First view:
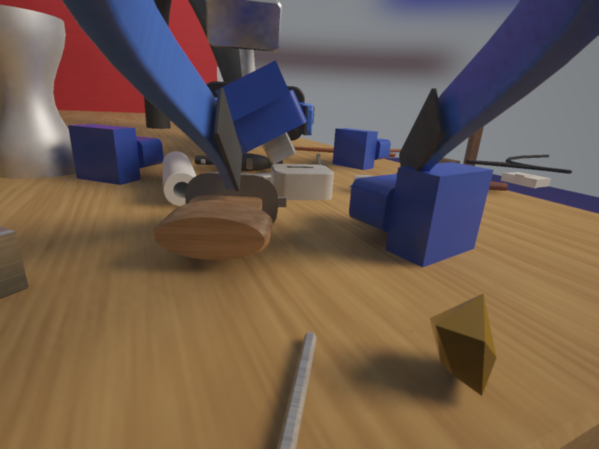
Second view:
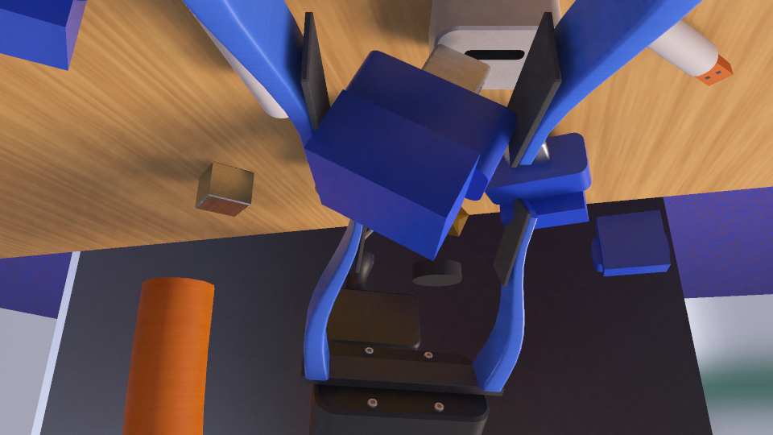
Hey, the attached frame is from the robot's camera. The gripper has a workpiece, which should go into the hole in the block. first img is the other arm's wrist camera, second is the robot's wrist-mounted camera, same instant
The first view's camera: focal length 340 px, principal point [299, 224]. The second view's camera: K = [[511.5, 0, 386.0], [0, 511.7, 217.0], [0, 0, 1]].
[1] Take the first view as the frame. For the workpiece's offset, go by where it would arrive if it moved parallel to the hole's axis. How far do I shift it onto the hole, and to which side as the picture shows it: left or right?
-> 10.5 mm to the right
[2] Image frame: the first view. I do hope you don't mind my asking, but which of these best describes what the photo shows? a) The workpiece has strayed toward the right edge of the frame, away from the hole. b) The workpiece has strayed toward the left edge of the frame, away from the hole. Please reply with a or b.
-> b
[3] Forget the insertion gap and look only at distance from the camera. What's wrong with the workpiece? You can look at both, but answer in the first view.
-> Too far from the camera.
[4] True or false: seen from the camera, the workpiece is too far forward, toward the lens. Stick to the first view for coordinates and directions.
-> False
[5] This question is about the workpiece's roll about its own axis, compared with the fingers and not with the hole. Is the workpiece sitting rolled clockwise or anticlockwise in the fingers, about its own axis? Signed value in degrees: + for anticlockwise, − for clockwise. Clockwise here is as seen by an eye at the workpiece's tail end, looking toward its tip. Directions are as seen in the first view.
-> 0
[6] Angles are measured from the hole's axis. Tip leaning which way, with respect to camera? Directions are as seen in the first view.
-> Away from the camera.
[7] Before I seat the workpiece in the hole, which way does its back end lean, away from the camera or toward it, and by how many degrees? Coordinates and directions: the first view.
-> Toward the camera, by 5 degrees.
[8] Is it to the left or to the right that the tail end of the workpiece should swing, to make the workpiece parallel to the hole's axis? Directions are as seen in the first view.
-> right
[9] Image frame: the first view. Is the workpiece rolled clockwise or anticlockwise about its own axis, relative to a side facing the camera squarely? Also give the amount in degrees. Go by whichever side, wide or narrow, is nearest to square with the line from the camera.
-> anticlockwise, 3 deg
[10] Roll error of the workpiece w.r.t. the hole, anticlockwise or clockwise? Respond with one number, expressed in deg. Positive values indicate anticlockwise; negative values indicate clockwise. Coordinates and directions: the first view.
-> 0
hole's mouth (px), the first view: [299, 167]
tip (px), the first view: [284, 158]
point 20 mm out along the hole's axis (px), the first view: [301, 135]
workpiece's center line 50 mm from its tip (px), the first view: [247, 82]
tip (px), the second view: [463, 58]
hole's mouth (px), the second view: [494, 55]
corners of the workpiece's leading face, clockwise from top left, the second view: [437, 42], [491, 65], [488, 74], [436, 51]
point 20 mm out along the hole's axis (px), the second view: [499, 112]
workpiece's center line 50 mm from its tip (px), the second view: [380, 199]
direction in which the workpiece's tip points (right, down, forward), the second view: [0.47, -0.83, 0.31]
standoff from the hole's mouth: 4.5 mm
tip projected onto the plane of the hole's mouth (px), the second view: [462, 45]
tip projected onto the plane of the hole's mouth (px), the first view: [283, 165]
